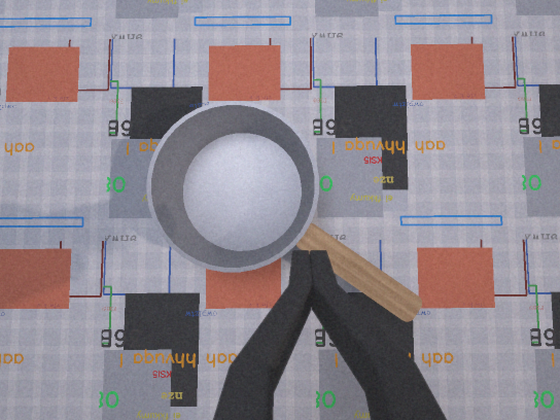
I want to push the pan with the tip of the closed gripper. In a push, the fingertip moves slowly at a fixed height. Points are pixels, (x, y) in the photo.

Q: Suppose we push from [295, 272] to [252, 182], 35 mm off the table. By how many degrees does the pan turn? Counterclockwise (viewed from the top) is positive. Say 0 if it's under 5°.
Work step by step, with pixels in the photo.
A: In the photo, it goes mostly up.
The center of mass is at [246, 194].
The push's line passes right of the center of mass.
Pushing up, right of the center of mass, turns it counterclockwise.
Answer: 11
